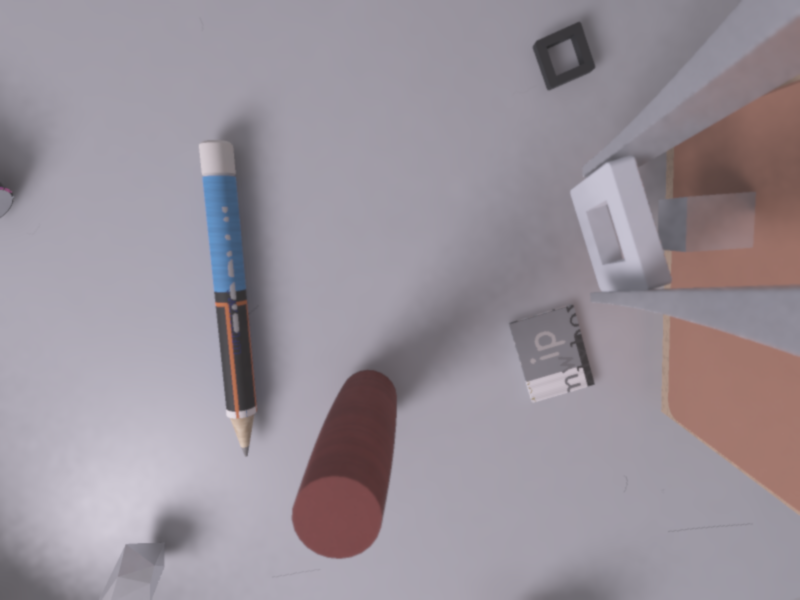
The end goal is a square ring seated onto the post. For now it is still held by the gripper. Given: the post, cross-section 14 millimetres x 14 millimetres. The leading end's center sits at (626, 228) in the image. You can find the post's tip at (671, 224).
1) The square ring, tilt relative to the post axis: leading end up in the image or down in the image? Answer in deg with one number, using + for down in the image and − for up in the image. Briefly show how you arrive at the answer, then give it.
Leading end at (626, 228)
10 mm back along its center line: (589, 239)
If it were straight, that would be at (588, 230)
The difference has a component of 8.5 px down in the image
At about 3.67 px/mm, that's 8.5 / 3.67 = 2.3 mm
Its rear end leans asin(2.3 / 10) = 13° that way, so its leading end points up in the image
=> -13

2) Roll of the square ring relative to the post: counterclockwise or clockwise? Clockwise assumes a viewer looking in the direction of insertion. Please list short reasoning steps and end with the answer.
Across its leading end, its midline runs from (608, 171) to (643, 284)
Matched to the post, that would run from (612, 169) to (639, 284)
So it's rolled about 9° counterclockwise
=> counterclockwise
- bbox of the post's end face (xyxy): [657, 196, 687, 252]
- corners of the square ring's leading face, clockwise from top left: (588, 185), (633, 153), (674, 283), (619, 285)
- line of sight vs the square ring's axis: 67°
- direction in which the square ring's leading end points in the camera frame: [0.95, -0.29, -0.08]
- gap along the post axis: 11.9 mm
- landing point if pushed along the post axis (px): (670, 224)
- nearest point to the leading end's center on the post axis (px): (626, 228)
